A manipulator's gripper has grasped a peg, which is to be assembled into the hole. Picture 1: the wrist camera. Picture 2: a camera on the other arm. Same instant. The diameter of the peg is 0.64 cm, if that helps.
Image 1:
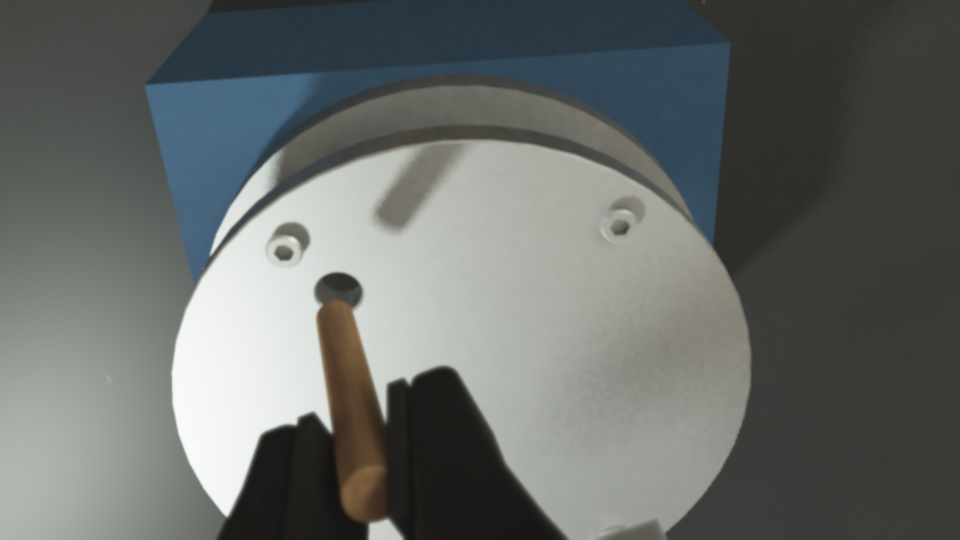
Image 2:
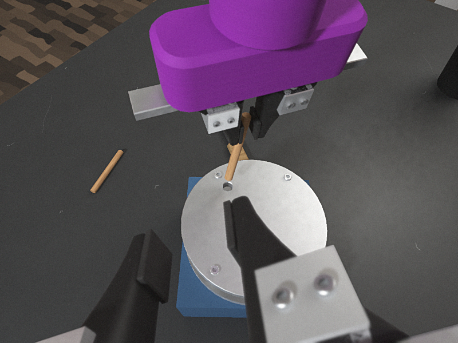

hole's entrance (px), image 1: [339, 293]
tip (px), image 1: [335, 319]
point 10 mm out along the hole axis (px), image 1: [334, 324]
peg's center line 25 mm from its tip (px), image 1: [346, 372]
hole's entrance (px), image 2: [227, 186]
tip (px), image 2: [228, 177]
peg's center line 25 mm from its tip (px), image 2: [235, 154]
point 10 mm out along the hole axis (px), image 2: [227, 180]
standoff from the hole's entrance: 11.1 mm
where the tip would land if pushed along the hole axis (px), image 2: [228, 184]
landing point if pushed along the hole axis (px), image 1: [340, 285]
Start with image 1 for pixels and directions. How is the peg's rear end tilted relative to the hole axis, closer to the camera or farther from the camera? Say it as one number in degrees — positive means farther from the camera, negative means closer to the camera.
-16
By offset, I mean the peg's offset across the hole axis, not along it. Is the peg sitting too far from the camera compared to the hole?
No
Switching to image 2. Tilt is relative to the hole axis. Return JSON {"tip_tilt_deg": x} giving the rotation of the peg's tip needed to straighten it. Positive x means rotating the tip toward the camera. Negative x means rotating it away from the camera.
{"tip_tilt_deg": -14}
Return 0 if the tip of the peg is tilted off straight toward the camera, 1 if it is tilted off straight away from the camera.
0
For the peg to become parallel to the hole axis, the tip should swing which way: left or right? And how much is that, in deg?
10° right
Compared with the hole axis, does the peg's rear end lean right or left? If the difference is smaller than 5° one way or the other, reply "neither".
right
